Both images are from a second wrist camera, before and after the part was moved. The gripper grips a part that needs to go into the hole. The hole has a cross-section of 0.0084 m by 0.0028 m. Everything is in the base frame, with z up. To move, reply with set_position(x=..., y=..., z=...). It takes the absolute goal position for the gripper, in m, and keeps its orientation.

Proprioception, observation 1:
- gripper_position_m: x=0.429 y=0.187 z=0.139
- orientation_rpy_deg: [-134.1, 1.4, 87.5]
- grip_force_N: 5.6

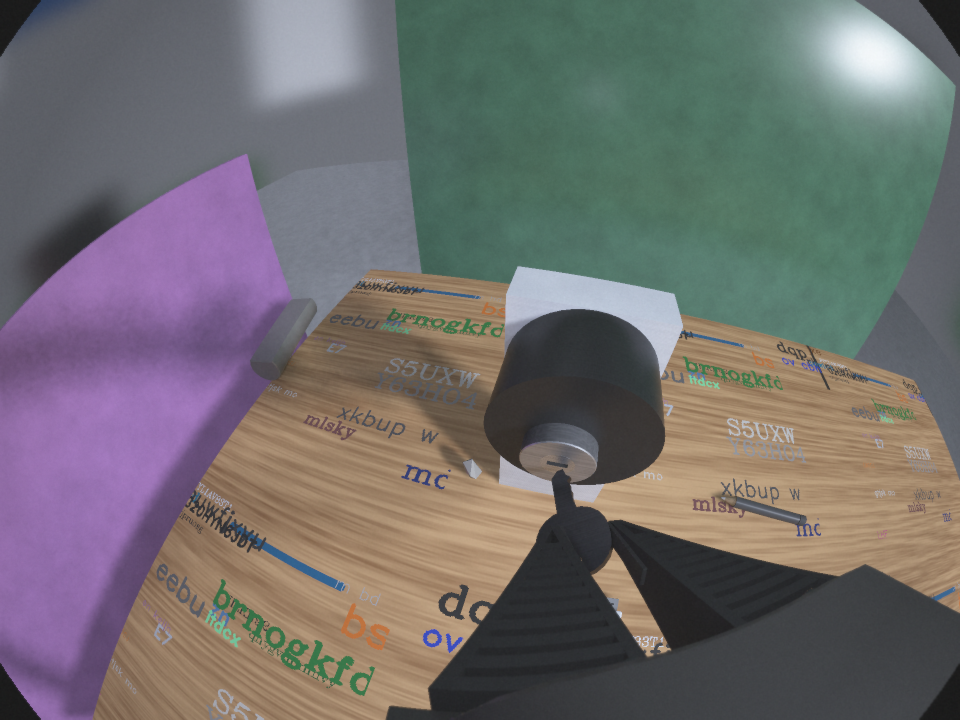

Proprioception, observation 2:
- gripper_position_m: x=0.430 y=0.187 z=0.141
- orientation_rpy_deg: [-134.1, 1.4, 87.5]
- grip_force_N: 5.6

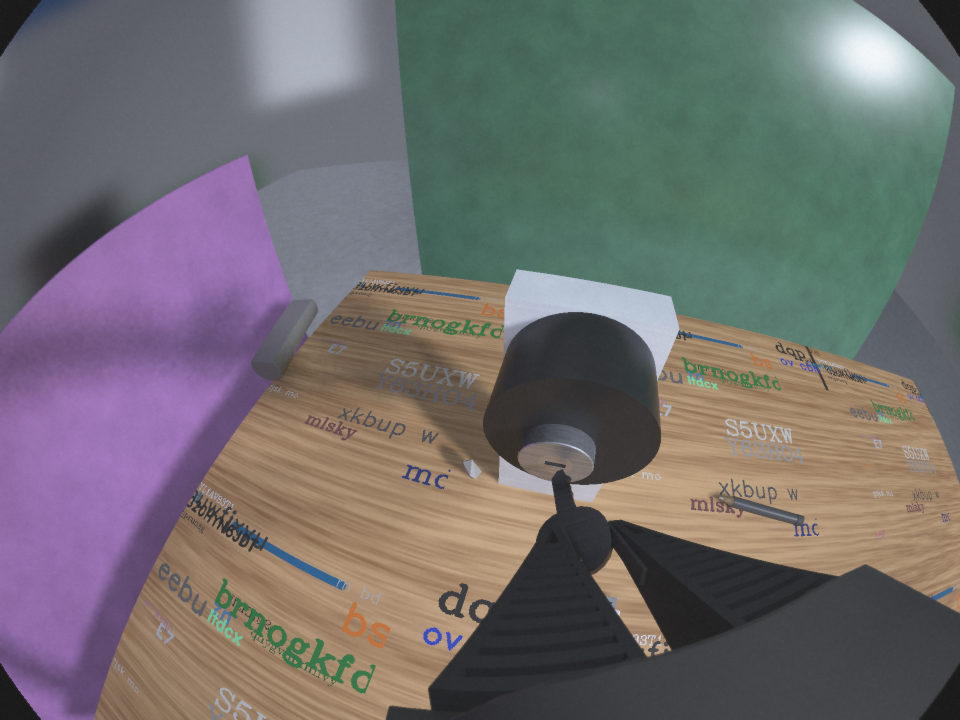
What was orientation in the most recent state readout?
[-134.1, 1.4, 87.5]
